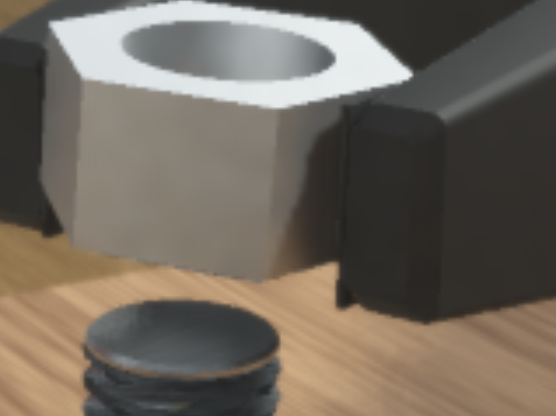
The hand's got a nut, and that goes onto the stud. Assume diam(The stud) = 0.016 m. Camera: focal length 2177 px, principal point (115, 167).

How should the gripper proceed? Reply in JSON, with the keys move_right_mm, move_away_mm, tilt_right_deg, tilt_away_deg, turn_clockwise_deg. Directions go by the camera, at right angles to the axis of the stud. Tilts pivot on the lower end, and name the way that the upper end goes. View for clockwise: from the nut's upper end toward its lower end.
{"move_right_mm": -2.3, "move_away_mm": -4.5, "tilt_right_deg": -3, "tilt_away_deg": 2, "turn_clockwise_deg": 0}

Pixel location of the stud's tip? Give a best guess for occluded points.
(182, 331)

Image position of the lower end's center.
(214, 214)

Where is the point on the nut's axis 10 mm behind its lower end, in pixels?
(224, 94)

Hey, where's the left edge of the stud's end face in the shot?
(90, 328)

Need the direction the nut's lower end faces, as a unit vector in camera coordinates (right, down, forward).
[-0.06, 0.94, 0.33]

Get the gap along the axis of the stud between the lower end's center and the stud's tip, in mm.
8.2

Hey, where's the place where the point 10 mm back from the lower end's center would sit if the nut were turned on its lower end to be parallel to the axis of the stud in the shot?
(217, 92)

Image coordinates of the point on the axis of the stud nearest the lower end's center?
(185, 231)

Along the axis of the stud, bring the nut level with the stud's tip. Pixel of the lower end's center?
(212, 311)
